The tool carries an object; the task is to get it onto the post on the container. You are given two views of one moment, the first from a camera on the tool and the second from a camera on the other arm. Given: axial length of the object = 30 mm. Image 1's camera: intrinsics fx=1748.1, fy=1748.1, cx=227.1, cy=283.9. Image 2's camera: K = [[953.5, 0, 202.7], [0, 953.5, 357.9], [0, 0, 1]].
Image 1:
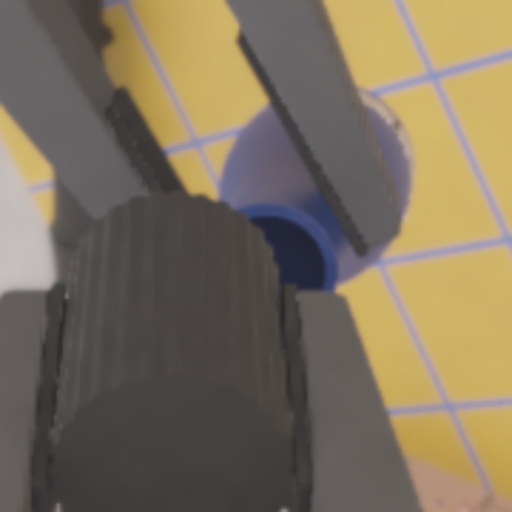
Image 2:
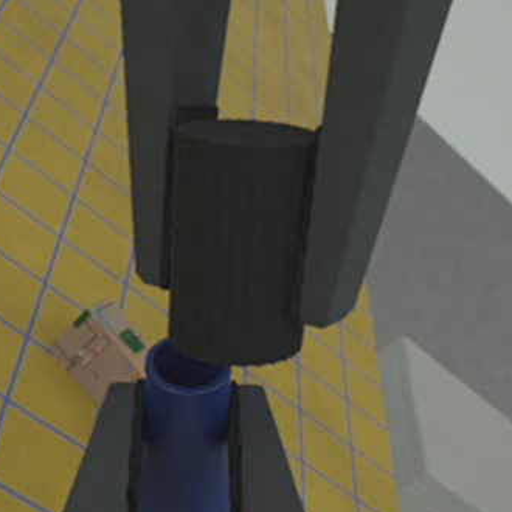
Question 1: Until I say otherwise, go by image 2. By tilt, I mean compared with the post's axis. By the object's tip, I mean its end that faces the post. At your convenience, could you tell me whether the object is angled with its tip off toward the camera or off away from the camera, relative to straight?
Toward
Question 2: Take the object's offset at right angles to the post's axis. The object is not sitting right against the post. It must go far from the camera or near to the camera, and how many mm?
Far from the camera, by 4.2 mm.
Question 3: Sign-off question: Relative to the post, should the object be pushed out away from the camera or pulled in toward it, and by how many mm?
Out away from the camera, 4.2 mm
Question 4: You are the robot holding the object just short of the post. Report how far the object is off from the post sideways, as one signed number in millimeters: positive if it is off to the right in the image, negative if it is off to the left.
+6.8 mm
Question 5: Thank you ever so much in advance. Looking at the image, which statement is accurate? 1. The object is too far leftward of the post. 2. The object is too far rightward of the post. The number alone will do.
2
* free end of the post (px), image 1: (269, 271)
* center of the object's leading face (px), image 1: (174, 282)
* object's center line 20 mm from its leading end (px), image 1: (172, 404)
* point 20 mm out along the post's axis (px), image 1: (242, 320)
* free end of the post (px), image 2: (188, 361)
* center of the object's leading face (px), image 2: (235, 339)
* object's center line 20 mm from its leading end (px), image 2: (244, 205)
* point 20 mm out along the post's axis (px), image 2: (192, 261)
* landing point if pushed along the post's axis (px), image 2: (231, 383)
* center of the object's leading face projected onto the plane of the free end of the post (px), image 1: (190, 261)
